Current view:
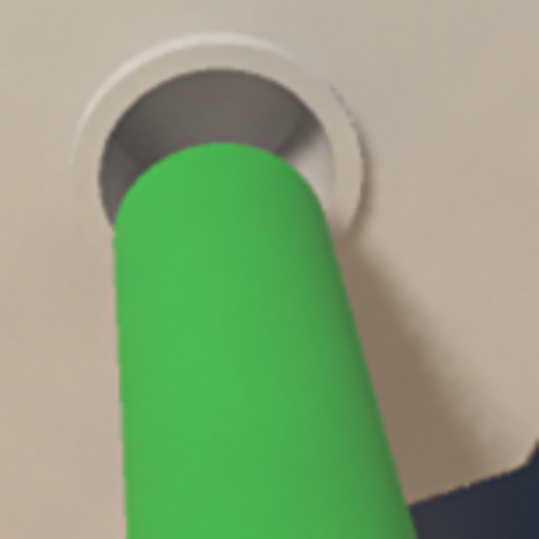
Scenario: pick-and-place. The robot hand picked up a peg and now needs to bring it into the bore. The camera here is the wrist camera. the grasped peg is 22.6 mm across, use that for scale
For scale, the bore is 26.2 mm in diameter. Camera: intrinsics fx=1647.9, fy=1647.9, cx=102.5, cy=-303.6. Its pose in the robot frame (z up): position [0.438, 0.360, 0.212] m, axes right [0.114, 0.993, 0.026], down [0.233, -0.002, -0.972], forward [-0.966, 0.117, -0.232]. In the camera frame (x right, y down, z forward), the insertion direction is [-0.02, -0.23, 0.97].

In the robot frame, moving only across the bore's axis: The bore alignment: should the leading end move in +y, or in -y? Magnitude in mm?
+y, 0.5 mm

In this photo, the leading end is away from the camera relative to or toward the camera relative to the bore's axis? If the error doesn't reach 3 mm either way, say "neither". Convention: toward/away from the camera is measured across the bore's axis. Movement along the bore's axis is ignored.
neither

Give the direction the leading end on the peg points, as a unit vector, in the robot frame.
[-1.00, 0.09, 0.00]

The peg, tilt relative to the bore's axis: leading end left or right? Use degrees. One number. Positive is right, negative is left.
0

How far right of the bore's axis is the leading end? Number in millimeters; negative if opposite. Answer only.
-0.7

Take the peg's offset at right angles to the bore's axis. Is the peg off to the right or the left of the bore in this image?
The left

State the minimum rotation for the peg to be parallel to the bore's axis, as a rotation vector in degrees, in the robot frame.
[0, 0, 0]
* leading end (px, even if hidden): [219, 234]
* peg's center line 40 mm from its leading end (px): [262, 504]
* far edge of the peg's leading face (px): [233, 317]
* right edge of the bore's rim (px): [334, 158]
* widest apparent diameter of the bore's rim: 237 px
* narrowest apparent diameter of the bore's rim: 213 px
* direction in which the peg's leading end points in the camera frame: [-0.02, -0.23, 0.97]
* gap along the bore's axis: 9.0 mm
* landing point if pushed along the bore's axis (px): [212, 190]
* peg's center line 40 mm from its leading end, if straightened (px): [262, 504]
